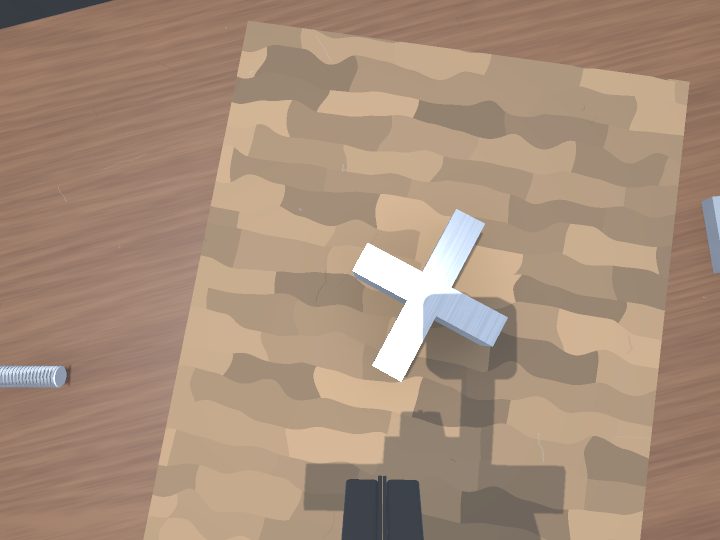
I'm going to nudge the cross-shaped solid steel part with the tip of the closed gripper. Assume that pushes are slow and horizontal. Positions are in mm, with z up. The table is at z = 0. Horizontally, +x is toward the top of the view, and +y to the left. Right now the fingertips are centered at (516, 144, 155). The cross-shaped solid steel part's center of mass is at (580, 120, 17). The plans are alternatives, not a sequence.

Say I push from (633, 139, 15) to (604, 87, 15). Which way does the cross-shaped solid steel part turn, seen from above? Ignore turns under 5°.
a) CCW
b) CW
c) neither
b

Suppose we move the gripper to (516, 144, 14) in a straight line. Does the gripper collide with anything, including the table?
No.
